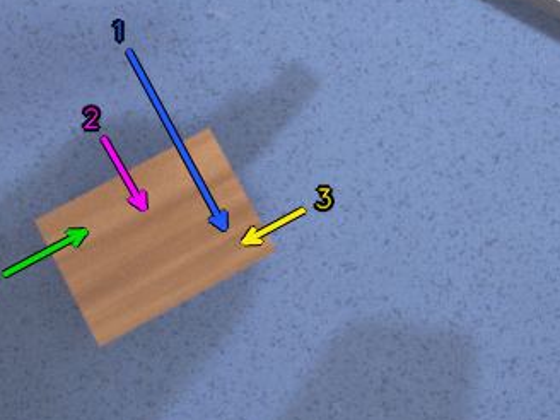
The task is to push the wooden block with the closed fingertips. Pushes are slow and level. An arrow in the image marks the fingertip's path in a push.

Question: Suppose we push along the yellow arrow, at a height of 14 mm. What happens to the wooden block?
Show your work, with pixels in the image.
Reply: The push goes from (302, 210) to (244, 241).
In the image, it goes mostly left.
The center of mass is at (157, 233).
The push's line passes below the center of mass.
Pushing left, below the center of mass, turns it clockwise.
Answer: It slides, and turns clockwise by about 15° (seen from above).
